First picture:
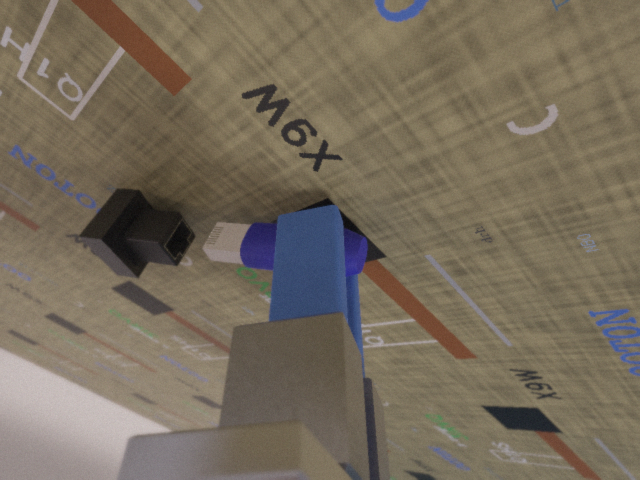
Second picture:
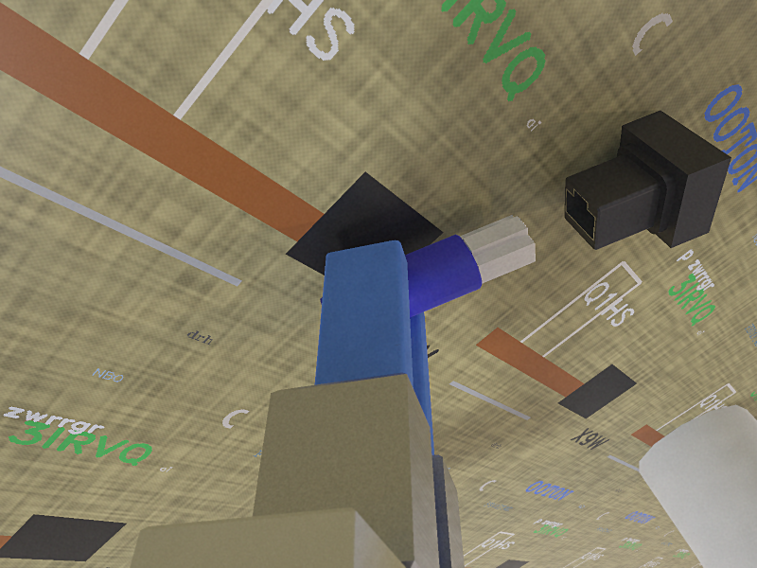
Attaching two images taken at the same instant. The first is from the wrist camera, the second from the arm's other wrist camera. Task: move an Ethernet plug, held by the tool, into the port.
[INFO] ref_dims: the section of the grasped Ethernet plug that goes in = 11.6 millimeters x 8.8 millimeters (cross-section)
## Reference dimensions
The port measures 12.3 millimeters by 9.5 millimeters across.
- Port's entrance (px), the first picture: (178, 239)
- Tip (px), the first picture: (213, 241)
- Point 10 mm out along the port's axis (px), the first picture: (201, 241)
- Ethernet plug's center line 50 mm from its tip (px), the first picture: (352, 254)
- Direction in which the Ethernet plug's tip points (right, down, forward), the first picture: [-0.92, -0.08, 0.37]
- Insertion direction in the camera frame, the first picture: [-0.93, -0.09, 0.37]
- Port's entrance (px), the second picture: (579, 214)
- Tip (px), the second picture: (524, 237)
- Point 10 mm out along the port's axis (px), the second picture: (543, 229)
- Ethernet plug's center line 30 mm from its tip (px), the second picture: (413, 283)
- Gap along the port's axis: 15.0 mm
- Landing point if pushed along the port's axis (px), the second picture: (578, 215)
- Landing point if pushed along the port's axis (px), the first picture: (178, 237)
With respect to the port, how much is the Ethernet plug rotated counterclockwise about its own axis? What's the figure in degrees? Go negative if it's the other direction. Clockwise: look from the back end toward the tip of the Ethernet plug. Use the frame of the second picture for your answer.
0
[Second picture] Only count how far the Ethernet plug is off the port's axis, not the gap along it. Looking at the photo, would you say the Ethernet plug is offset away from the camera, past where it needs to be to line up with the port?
Yes
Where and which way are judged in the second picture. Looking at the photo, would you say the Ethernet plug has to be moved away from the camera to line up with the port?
No
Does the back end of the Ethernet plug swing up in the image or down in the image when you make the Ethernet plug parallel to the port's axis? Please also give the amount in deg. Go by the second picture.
0°
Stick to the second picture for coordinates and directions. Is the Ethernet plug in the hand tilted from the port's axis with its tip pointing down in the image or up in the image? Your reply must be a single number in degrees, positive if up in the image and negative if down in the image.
0
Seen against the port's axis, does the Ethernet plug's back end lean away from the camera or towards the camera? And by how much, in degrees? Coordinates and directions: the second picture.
Away, 1°
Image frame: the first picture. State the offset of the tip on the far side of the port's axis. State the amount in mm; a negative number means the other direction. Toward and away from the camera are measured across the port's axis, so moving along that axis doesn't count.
-0.3
